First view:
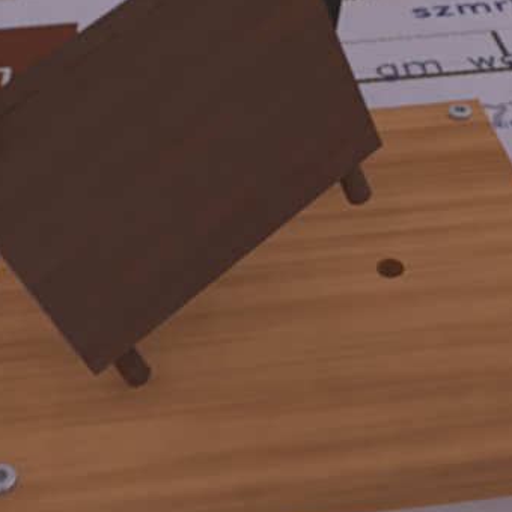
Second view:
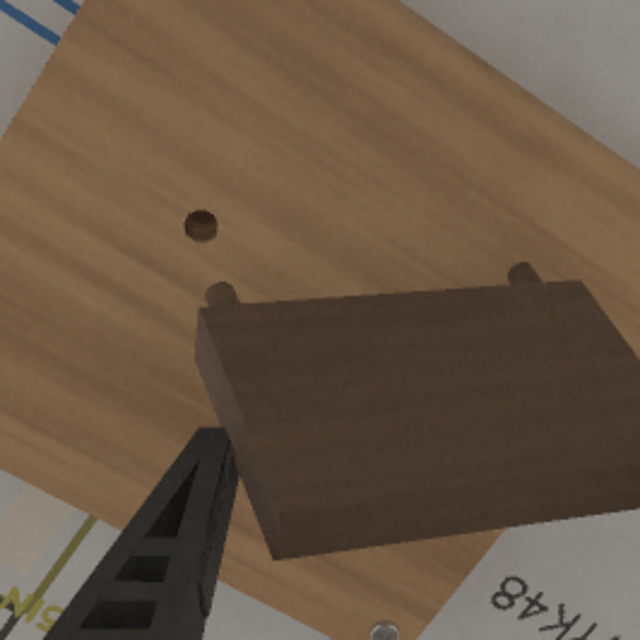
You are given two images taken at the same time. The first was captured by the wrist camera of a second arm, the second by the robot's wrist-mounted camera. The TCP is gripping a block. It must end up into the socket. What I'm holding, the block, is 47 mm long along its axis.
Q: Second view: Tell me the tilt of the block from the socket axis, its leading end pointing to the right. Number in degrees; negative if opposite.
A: -13

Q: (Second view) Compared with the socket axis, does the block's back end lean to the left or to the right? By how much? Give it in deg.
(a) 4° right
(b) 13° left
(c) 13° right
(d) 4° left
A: c

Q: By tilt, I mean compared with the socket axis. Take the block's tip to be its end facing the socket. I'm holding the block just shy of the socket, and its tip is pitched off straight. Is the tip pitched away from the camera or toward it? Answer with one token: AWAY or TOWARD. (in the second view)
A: TOWARD
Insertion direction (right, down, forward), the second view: [-0.12, -0.44, 0.89]

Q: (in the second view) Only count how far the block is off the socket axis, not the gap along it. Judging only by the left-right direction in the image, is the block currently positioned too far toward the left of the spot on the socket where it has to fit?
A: No
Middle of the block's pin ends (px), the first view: [255, 285]

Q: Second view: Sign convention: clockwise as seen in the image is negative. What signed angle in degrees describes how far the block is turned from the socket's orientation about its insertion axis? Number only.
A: 29

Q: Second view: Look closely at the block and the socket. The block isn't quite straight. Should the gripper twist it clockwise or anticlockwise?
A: clockwise
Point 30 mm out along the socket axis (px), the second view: [343, 395]
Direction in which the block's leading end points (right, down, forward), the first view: [0.39, 0.71, 0.59]
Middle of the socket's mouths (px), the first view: [257, 281]
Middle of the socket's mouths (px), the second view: [333, 307]
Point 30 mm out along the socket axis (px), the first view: [247, 129]
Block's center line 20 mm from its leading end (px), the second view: [423, 366]
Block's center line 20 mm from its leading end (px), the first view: [199, 189]
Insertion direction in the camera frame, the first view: [0.04, 0.76, 0.65]

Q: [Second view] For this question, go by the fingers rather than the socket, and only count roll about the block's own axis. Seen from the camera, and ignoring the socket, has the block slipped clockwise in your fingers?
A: Yes

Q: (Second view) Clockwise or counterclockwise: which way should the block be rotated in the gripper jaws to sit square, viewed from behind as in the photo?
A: Counterclockwise
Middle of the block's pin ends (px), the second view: [375, 281]
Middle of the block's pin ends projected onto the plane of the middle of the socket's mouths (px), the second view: [371, 263]
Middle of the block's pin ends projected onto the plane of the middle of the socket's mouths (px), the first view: [257, 317]

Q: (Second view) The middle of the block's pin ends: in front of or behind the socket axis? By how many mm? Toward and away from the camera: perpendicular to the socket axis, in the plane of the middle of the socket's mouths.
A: 5.9 mm in front

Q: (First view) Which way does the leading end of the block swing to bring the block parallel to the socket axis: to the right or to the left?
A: Left

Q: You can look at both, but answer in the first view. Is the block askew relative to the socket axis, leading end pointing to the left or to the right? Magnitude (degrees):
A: 21° right
